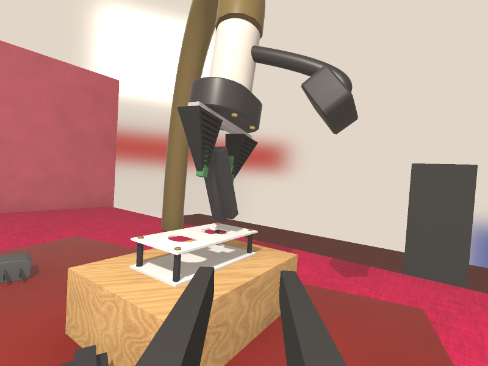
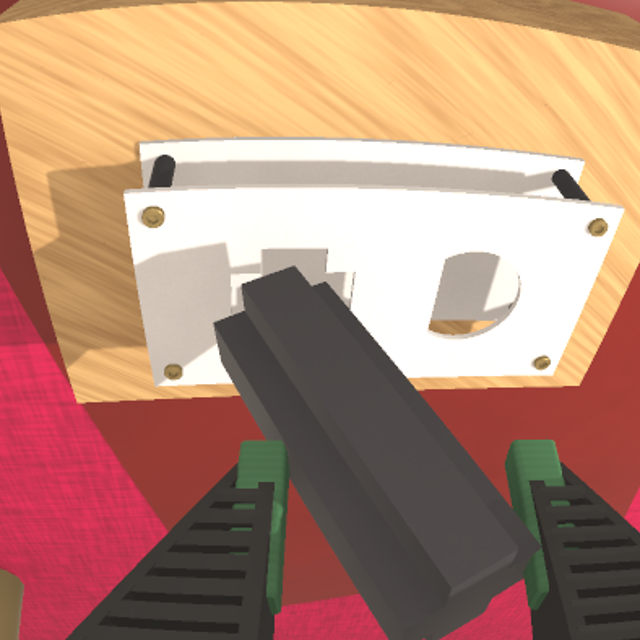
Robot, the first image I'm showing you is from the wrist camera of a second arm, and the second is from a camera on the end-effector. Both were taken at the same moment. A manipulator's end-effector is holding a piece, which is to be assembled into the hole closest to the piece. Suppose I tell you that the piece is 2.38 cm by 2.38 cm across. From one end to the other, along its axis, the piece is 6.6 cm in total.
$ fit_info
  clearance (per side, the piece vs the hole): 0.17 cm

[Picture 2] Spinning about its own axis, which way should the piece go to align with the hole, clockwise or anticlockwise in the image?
It should go clockwise.
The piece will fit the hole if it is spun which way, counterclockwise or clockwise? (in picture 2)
clockwise
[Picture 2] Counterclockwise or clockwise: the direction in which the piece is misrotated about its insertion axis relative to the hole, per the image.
counterclockwise
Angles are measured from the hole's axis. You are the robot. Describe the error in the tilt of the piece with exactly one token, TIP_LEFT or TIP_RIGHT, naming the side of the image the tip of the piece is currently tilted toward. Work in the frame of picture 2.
TIP_LEFT
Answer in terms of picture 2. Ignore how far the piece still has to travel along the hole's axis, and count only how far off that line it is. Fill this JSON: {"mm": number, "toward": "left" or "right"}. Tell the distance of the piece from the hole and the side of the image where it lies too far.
{"mm": 4.4, "toward": "left"}
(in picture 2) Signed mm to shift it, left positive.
-4.4 mm
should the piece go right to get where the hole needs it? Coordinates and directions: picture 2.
yes
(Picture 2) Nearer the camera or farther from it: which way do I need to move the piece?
Farther from it.
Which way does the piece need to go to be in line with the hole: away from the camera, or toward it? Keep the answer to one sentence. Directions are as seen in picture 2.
It needs to go away from the camera.
